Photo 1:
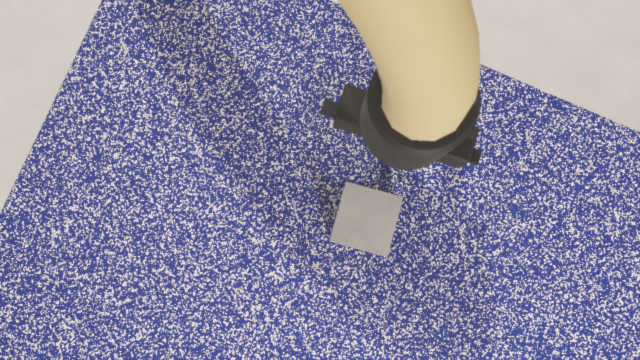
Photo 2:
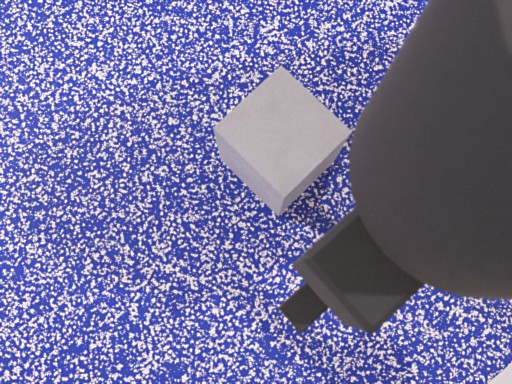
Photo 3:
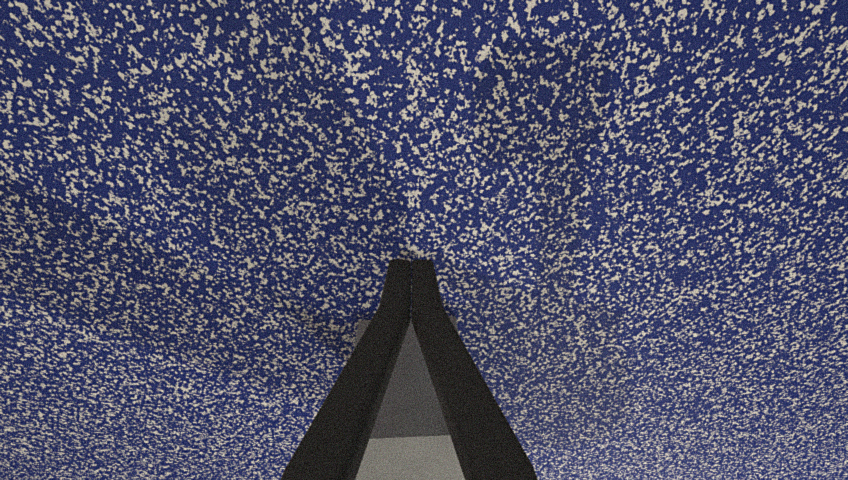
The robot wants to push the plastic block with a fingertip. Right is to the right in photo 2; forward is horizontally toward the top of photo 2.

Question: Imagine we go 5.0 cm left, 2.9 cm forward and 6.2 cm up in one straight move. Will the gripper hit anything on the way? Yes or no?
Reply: Yes
